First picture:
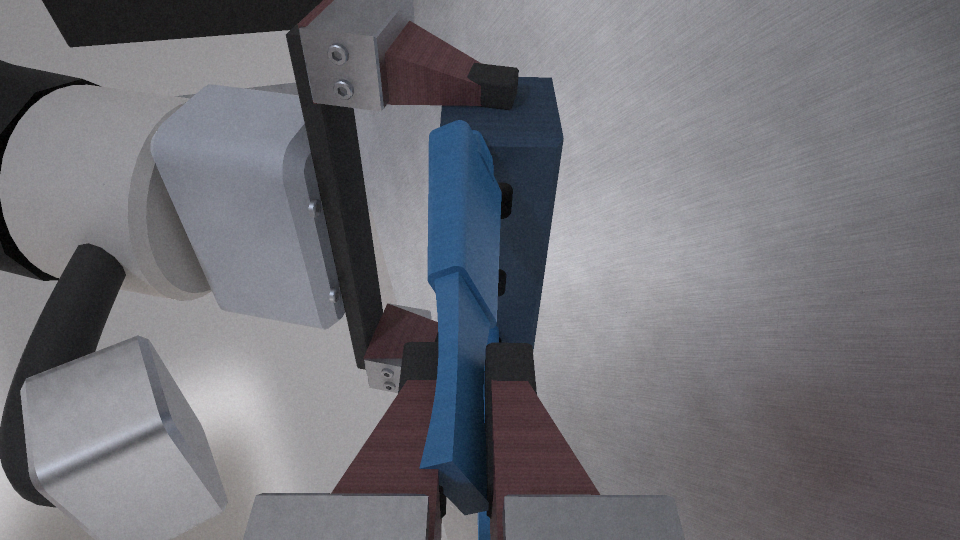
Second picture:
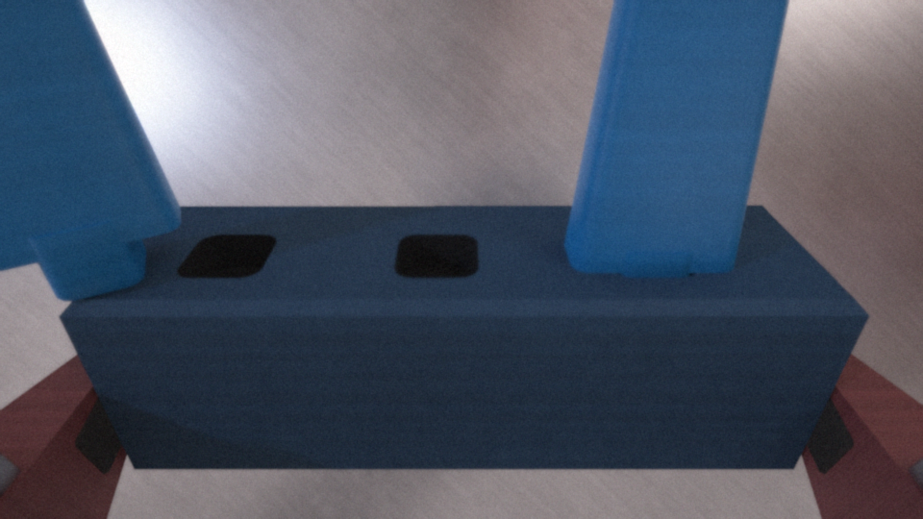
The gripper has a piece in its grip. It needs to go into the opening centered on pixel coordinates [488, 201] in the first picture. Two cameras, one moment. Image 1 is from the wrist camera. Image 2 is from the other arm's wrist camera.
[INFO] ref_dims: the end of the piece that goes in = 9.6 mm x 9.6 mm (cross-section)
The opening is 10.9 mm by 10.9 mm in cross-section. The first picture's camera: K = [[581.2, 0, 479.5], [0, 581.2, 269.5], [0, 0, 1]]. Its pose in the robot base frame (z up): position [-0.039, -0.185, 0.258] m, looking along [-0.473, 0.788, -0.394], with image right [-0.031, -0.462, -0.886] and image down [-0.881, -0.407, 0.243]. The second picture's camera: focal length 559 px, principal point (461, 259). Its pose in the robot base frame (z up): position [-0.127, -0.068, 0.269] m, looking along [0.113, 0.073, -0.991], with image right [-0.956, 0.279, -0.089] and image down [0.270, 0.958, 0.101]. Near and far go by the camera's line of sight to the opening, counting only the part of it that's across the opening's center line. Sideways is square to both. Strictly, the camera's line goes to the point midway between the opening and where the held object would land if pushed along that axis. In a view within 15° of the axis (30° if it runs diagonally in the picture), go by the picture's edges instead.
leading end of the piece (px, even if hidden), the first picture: (466, 152)
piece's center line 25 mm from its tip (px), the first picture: (465, 222)
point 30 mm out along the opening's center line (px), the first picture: (491, 295)
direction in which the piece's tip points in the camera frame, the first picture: [0.00, -0.67, 0.74]
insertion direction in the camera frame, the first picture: [0.00, -0.71, 0.71]
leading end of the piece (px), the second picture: (105, 274)
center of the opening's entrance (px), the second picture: (228, 255)
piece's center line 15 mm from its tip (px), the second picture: (51, 162)
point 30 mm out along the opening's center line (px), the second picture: (163, 11)
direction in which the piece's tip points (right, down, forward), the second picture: [0.05, 0.84, 0.54]
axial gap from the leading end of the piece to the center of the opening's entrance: 0.4 mm
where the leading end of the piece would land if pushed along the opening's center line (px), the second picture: (106, 277)
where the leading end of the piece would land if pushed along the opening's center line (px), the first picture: (466, 151)
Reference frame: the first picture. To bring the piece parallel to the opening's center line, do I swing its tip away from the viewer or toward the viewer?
toward
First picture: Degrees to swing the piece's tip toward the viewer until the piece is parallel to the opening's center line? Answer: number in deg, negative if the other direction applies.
3
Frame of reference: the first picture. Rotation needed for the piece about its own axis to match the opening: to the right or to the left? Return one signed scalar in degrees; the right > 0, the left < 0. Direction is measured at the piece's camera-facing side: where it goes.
25
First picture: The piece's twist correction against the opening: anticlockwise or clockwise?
The twist correction is clockwise.
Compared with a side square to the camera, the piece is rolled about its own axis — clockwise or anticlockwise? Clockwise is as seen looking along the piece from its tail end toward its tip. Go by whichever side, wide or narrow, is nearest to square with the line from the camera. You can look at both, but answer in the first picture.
anticlockwise
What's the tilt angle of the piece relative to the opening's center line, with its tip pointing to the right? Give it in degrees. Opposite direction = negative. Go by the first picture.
0
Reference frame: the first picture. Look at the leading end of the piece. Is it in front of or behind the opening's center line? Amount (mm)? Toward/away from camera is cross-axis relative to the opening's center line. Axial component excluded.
13.6 mm in front
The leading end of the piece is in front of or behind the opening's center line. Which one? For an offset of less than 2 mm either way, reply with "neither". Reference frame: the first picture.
in front
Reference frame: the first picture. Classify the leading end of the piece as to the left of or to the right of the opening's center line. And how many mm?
5.0 mm left
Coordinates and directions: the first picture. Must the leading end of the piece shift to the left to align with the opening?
no
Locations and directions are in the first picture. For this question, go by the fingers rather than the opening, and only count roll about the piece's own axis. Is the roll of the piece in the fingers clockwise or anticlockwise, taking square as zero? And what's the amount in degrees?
25° anticlockwise
